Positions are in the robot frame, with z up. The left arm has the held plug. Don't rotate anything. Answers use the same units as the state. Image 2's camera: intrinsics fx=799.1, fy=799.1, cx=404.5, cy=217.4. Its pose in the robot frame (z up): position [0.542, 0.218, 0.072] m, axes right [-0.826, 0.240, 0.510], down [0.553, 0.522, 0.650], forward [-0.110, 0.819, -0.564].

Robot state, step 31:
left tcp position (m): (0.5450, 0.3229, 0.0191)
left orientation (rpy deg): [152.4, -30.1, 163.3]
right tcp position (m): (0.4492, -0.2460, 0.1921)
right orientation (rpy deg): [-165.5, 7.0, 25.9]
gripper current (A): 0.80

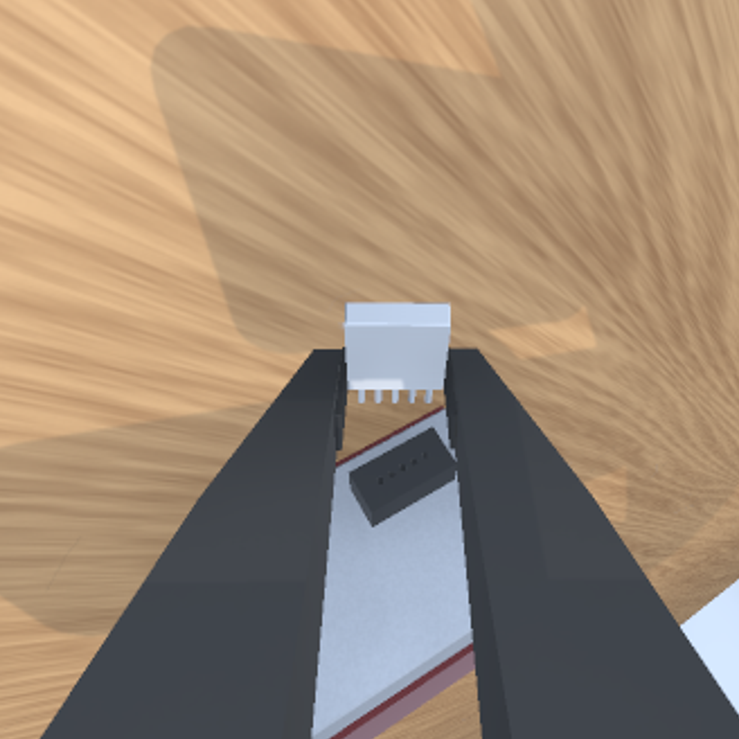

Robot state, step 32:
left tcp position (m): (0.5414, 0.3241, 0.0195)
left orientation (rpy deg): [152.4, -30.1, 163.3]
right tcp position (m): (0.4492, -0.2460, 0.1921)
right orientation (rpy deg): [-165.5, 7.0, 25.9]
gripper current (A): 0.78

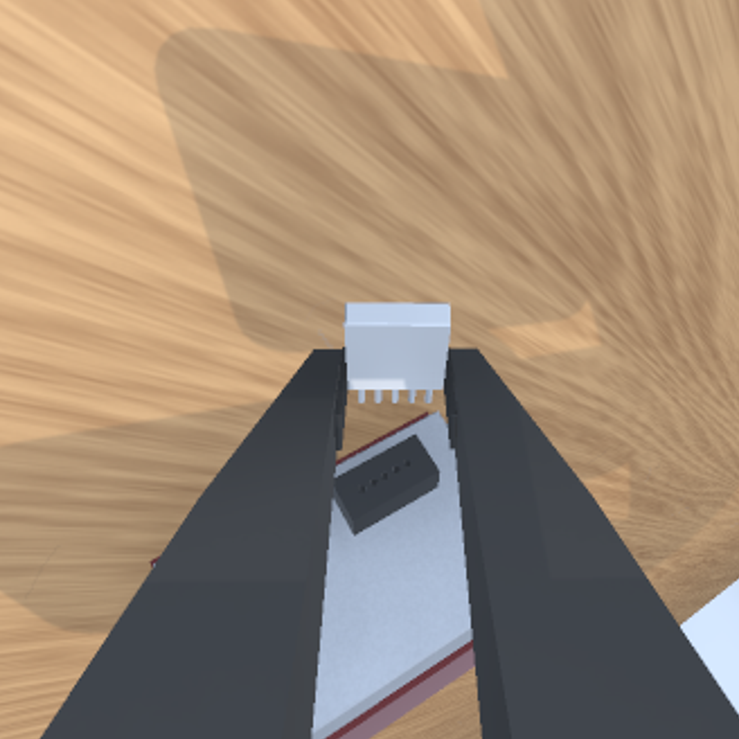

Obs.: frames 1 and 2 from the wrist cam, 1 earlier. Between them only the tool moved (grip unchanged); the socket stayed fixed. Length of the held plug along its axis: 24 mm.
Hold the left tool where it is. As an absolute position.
(0.5414, 0.3241, 0.0195)
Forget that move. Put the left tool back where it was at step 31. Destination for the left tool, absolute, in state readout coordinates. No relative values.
(0.5450, 0.3229, 0.0191)
